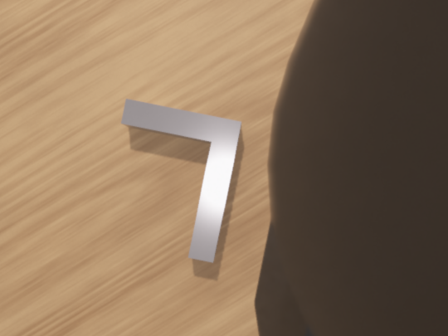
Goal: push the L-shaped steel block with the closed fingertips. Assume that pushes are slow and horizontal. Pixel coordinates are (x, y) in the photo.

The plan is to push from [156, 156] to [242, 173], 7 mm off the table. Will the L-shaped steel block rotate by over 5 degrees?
No.
